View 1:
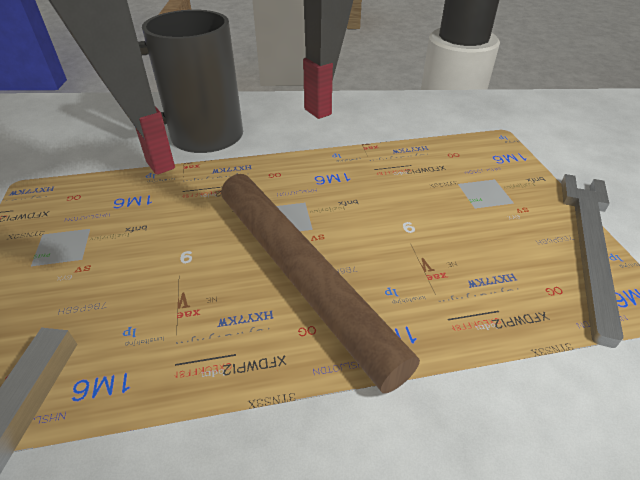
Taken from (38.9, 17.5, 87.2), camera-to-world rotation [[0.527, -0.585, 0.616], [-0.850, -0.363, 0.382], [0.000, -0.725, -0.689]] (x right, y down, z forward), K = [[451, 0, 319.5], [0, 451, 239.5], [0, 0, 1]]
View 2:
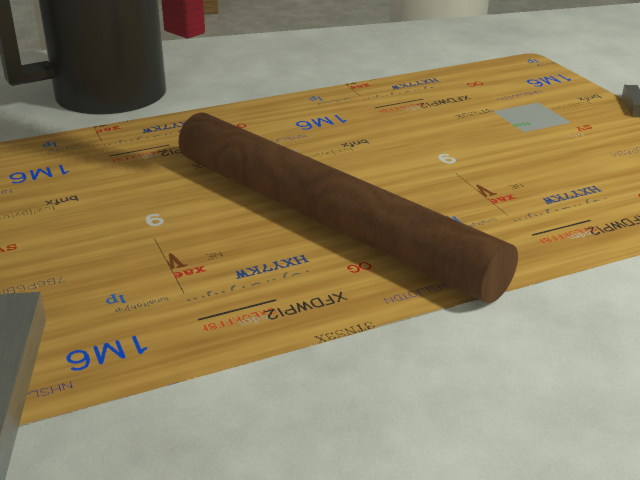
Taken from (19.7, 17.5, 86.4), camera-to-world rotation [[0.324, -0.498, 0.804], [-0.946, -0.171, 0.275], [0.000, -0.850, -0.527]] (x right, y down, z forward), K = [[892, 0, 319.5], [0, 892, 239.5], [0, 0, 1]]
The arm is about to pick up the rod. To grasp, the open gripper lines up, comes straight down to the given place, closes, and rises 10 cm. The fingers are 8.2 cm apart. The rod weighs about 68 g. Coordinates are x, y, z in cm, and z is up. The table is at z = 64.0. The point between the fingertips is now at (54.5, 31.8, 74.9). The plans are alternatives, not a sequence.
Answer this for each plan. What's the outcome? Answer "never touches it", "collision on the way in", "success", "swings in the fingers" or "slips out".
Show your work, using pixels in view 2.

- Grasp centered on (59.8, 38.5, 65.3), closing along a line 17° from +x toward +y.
Open fingertips: (182, 172) and (206, 108)
Their height above the table: 1.3 cm
Way in: clear.
The fingers overlap it by 1.4 cm from their tips.
They meet a corner or a slope.
That's too steep for friction to hold.
Answer: slips out

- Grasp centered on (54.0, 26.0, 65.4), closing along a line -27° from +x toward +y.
Open fingertips: (323, 259) and (443, 195)
Their height above the table: 1.4 cm
Way in: clear.
The fingers overlap it by 1.3 cm from their tips.
Width at the pads: 2.6 cm
Once gripped, the pads press on it about 5° from head-on.
Weight: about 68 g
Center of mass: (328, 195), 3.9 cm horizontally from the middle of where it's gripped
The pads can hold that.
Answer: success

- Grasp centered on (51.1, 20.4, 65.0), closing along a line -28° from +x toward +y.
Open fingertips: (432, 331) and (553, 254)
Their height above the table: 1.0 cm
Way in: clear.
The fingers overlap it by 1.7 cm from their tips.
Width at the pads: 2.6 cm
Once gripped, the pads press on it head-on.
Weight: about 68 g
Center of mass: (328, 195), 9.9 cm horizontally from the middle of where it's gripped
The pads can hold that.
Answer: success

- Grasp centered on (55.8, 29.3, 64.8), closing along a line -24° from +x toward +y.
Open fingertips: (270, 239) and (383, 178)
Their height above the table: 0.8 cm
Way in: clear.
The fingers overlap it by 1.9 cm from their tips.
Width at the pads: 2.6 cm
Once gripped, the pads press on it head-on.
Weight: about 68 g
Center of mass: (328, 195), 0.1 cm horizontally from the middle of where it's gripped
The pads can hold that.
Answer: success

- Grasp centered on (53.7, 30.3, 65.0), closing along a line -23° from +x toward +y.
Open fingertips: (231, 255) and (351, 190)
Their height above the table: 1.0 cm
Way in: clear.
The fingers overlap it by 1.7 cm from their tips.
Width at the pads: 2.6 cm
Once gripped, the pads press on it head-on.
Weight: about 68 g
Center of mass: (328, 195), 0.1 cm horizontally from the middle of where it's gripped
The pads can hold that.
Answer: success

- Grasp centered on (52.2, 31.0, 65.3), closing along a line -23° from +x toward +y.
Open fingertips: (203, 265) and (330, 196)
Their height above the table: 1.3 cm
Way in: a finger hits the rod at (322, 167).
Answer: collision on the way in

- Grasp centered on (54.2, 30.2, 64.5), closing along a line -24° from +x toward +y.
Open fingertips: (239, 259) and (358, 194)
Their height above the table: 0.5 cm
Way in: clear.
The fingers overlap it by 2.2 cm from their tips.
Width at the pads: 2.6 cm
Once gripped, the pads press on it head-on.
Weight: about 68 g
Center of mass: (328, 195), 0.1 cm horizontally from the middle of where it's gripped
The pads can hold that.
Answer: success

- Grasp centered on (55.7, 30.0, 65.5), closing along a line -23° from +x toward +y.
Open fingertips: (256, 224) and (370, 164)
Their height above the table: 1.5 cm
Way in: clear.
The fingers overlap it by 1.2 cm from their tips.
Width at the pads: 2.6 cm
Once gripped, the pads press on it about 10° from head-on.
Weight: about 68 g
Center of mass: (328, 195), 0.5 cm horizontally from the middle of where it's gripped
The pads can hold that.
Answer: success
